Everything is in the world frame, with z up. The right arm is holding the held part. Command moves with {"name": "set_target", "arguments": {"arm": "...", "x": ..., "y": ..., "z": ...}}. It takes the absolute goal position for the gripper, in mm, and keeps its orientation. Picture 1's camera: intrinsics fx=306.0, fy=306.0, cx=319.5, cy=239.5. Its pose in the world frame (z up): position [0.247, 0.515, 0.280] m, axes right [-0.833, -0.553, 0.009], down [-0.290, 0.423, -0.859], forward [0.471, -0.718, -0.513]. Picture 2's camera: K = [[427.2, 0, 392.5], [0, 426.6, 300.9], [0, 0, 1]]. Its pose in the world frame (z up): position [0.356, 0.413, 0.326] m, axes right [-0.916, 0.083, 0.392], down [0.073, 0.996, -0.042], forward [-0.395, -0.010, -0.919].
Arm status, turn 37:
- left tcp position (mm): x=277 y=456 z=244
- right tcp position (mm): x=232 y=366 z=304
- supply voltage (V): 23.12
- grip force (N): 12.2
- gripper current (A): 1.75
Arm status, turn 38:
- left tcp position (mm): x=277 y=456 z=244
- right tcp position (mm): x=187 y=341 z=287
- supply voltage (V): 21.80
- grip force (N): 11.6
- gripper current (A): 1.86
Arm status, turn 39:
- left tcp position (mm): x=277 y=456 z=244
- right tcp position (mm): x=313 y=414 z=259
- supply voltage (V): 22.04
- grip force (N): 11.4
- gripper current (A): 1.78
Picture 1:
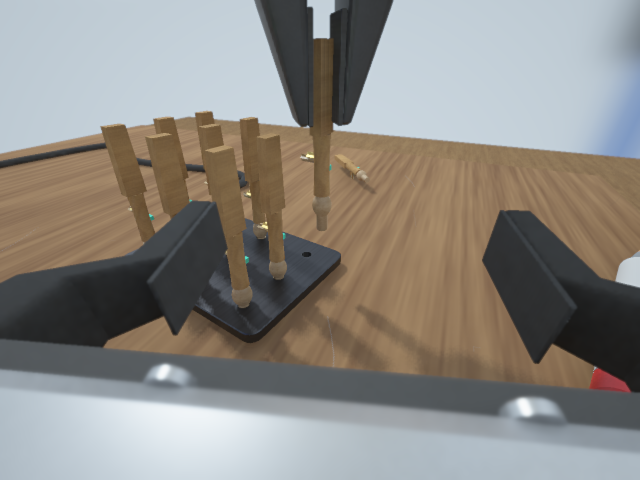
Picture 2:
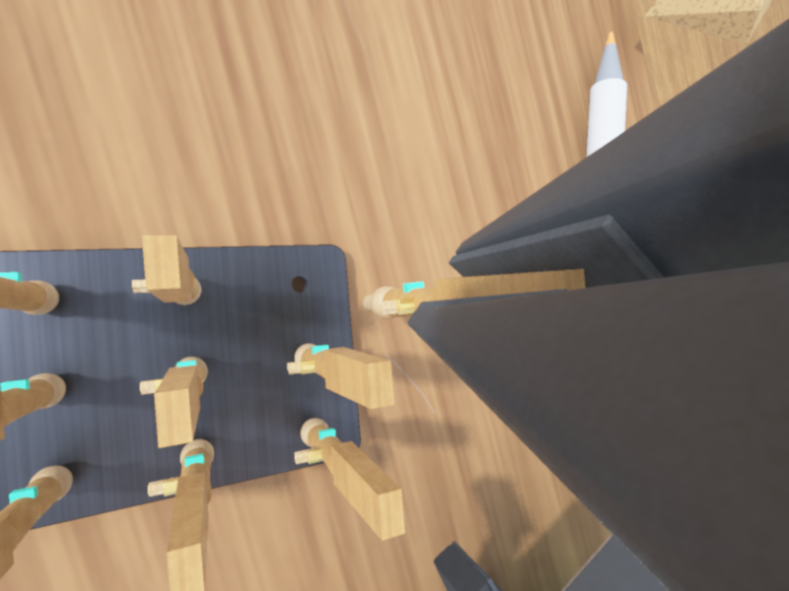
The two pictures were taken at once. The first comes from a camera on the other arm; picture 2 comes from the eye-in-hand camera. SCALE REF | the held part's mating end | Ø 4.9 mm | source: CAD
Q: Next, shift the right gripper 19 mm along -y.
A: {"name": "set_target", "arguments": {"arm": "right", "x": 313, "y": 395, "z": 259}}

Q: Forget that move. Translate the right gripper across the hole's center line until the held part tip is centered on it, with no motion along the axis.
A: {"name": "set_target", "arguments": {"arm": "right", "x": 328, "y": 406, "z": 259}}
